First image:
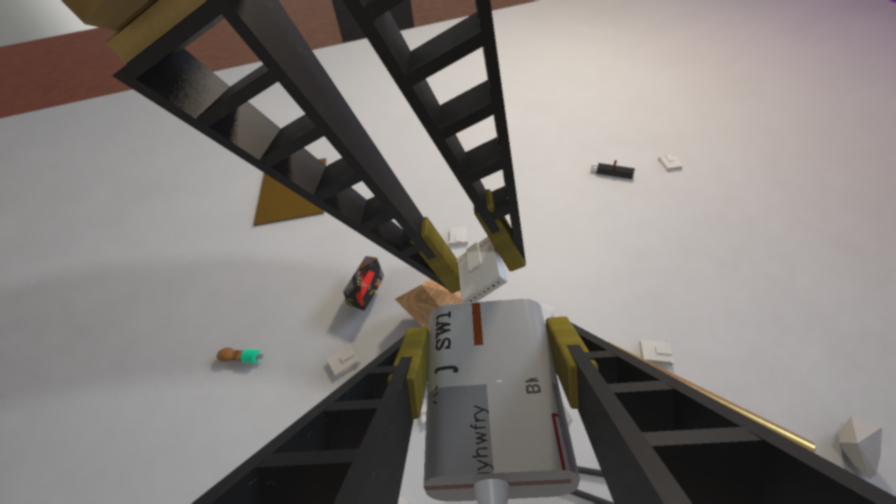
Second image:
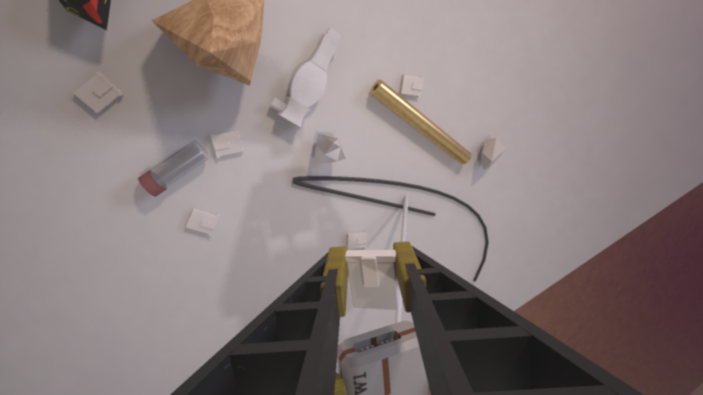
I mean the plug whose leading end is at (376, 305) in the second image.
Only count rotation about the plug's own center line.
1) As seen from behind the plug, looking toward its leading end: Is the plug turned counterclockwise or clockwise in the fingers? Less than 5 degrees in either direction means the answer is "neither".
Clockwise

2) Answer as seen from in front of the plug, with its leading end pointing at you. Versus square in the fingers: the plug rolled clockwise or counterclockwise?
Counterclockwise

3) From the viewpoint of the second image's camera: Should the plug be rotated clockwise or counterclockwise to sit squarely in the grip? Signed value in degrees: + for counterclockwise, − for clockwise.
15

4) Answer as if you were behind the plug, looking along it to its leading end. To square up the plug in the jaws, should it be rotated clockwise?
No
